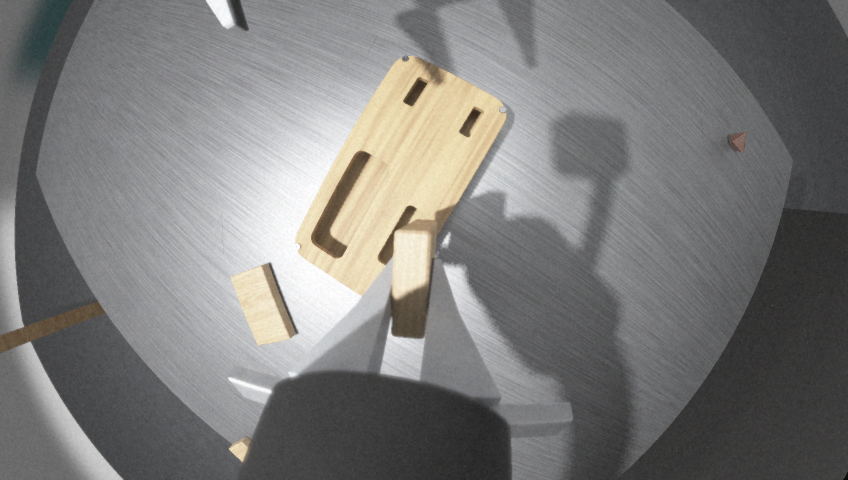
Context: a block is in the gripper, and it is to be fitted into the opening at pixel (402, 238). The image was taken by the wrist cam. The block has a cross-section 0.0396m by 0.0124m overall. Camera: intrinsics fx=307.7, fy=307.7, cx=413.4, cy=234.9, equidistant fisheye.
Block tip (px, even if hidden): (424, 254)
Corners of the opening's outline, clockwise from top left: (408, 203), (429, 216), (396, 272), (375, 259)
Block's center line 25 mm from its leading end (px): (420, 263)
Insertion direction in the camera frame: [0.11, -0.11, 0.99]
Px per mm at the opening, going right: 1.5
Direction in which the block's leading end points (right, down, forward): [0.11, -0.11, 0.99]
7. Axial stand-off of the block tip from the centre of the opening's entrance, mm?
Hard to tell when looking along the axis: probably 13 to 34 mm. A side view would help.
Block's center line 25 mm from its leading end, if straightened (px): (420, 263)
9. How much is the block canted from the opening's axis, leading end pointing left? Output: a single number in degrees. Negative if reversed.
0
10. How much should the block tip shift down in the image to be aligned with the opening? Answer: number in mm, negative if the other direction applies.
-5.9
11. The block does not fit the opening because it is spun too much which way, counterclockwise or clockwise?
counterclockwise
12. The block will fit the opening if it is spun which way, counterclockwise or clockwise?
clockwise
